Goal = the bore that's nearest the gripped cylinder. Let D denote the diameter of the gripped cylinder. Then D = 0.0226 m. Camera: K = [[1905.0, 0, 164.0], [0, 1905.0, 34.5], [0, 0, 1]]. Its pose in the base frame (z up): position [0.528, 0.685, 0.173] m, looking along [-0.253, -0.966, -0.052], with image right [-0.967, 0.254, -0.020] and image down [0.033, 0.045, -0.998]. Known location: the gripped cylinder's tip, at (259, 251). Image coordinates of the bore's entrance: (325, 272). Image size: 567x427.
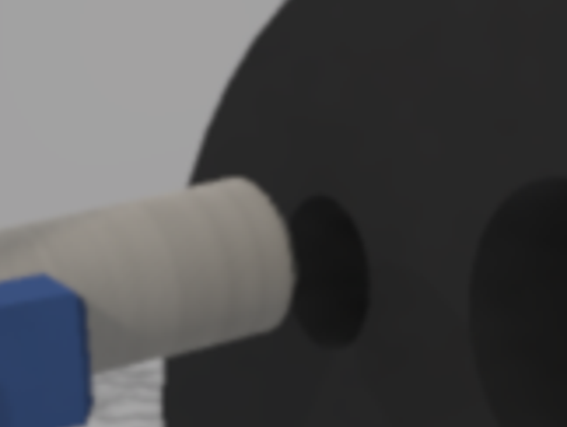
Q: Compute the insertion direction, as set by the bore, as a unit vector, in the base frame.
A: [-0.97, -0.24, 0.00]
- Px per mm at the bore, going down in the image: 6.7
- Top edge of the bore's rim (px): (315, 195)

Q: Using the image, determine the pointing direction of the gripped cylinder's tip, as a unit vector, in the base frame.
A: [-0.96, -0.25, 0.10]
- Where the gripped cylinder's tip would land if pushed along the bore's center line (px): (323, 244)
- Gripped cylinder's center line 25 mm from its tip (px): (110, 287)

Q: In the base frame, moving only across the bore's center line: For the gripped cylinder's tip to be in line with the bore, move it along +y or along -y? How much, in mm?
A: +y, 0.3 mm

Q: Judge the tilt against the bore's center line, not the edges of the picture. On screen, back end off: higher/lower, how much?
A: Lower, 6°

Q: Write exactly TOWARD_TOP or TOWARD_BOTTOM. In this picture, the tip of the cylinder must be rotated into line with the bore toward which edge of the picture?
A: TOWARD_BOTTOM
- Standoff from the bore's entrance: 11.2 mm

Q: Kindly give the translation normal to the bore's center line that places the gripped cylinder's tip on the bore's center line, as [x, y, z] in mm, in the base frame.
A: [-0.1, 0.3, -4.2]
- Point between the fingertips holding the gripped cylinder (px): (32, 314)
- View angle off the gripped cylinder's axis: 60°
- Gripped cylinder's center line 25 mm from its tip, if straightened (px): (108, 268)
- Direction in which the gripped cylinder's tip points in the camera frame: [0.86, -0.15, 0.48]
